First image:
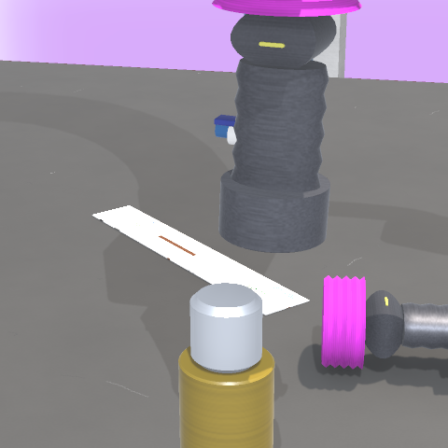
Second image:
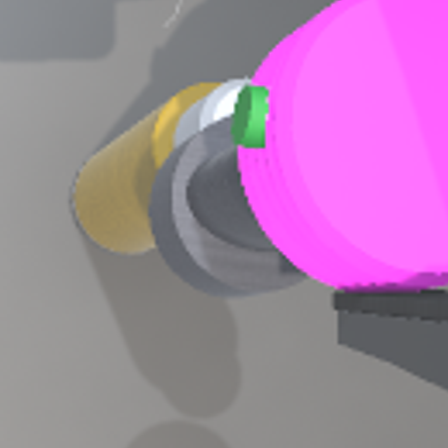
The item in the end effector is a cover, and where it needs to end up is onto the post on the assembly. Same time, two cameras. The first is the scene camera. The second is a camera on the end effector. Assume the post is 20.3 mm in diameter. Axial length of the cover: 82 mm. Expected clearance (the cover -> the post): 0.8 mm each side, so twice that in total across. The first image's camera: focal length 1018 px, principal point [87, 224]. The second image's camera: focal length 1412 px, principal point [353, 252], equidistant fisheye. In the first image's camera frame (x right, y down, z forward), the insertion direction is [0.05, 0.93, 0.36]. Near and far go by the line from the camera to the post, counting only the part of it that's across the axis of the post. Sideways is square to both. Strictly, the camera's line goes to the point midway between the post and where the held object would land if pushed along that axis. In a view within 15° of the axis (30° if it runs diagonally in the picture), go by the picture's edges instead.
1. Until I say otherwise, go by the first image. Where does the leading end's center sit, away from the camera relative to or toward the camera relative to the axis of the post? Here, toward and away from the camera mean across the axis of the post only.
Away
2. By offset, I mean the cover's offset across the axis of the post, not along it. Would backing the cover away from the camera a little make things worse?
Yes
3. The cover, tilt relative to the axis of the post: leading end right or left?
Left
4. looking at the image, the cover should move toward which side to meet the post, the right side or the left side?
the left side
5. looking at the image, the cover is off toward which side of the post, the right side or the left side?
the right side
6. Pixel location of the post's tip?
[226, 295]
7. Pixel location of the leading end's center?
[271, 232]
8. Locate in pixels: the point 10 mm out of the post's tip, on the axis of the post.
[226, 262]
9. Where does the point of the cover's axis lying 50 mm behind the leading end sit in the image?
[282, 61]
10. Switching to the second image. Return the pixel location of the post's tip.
[253, 127]
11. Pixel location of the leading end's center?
[231, 212]
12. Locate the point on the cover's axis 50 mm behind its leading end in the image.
[334, 169]
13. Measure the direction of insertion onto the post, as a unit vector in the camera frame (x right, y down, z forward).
[-0.41, 0.11, 0.90]
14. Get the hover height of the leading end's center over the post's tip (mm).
12.4 mm
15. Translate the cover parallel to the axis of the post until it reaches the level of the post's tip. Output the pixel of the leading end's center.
[209, 222]
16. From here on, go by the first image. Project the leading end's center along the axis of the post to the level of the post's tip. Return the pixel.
[271, 272]
